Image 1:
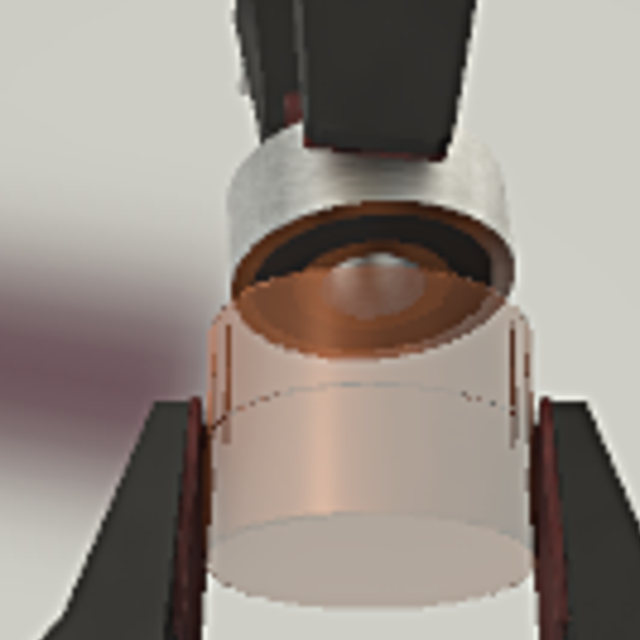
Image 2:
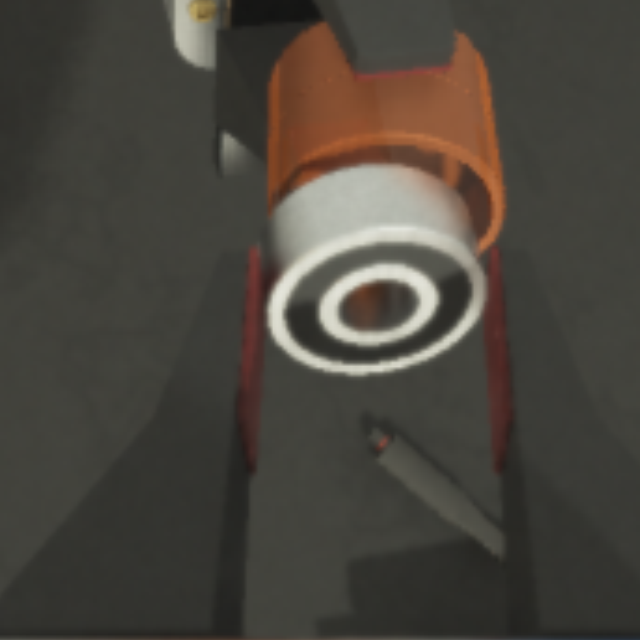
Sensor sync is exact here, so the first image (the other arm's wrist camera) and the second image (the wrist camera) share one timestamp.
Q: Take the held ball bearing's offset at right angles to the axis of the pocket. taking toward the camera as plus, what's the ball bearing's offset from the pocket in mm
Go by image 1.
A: +3 mm
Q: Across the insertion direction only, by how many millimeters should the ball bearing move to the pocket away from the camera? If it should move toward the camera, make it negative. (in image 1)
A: +3 mm
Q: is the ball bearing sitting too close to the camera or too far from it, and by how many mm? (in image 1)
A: too close to the camera, 3 mm
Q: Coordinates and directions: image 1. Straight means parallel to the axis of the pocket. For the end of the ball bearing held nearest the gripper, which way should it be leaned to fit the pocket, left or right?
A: right
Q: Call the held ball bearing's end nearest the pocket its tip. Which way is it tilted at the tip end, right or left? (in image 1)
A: right
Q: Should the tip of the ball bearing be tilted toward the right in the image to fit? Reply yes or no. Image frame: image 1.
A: no
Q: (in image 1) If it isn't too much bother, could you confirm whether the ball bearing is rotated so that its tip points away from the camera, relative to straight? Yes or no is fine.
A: No
